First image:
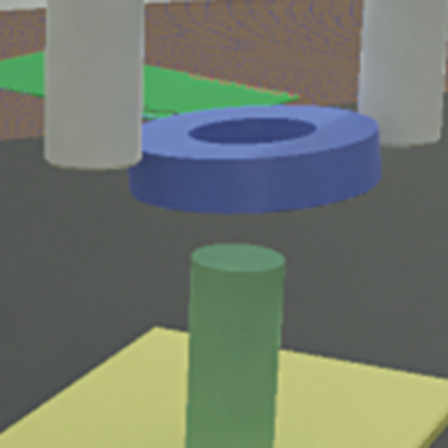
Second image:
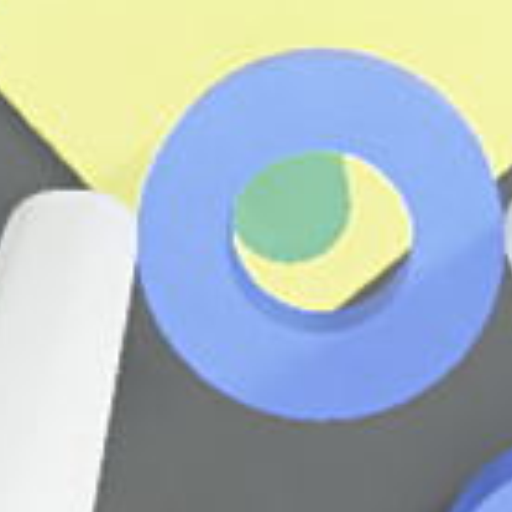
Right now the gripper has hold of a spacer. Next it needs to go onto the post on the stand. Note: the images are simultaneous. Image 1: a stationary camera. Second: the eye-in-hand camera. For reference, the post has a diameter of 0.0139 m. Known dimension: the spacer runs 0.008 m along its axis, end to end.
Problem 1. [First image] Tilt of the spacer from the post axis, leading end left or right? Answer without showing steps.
right

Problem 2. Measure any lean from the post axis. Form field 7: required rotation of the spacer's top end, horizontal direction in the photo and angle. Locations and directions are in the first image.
Right, 6°

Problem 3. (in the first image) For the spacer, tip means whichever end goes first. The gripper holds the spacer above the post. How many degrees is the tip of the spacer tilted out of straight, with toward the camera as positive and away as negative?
+2°

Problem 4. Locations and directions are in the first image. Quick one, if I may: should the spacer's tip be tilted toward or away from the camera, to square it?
Away

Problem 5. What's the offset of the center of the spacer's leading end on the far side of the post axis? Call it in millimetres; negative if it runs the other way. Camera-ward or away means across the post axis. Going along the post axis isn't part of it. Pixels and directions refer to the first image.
3.0

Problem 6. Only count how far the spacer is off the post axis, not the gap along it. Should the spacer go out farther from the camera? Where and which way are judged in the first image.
No
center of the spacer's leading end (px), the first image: (256, 183)
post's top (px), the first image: (238, 257)
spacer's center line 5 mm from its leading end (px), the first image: (254, 151)
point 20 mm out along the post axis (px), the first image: (244, 128)
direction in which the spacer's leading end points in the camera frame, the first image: [0.02, 0.95, 0.32]
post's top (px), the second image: (289, 205)
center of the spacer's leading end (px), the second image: (322, 222)
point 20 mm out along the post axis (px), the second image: (293, 268)
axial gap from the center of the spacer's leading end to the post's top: 10.9 mm
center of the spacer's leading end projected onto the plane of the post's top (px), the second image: (319, 190)
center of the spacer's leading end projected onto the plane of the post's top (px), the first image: (252, 252)

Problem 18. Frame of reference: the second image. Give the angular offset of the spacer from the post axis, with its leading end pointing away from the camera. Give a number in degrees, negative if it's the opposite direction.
5

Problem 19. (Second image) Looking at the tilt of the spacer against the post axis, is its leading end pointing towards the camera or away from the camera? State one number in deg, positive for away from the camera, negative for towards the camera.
5

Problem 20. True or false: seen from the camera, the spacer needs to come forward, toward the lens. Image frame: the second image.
False

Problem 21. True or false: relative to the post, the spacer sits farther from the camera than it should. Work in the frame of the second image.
False
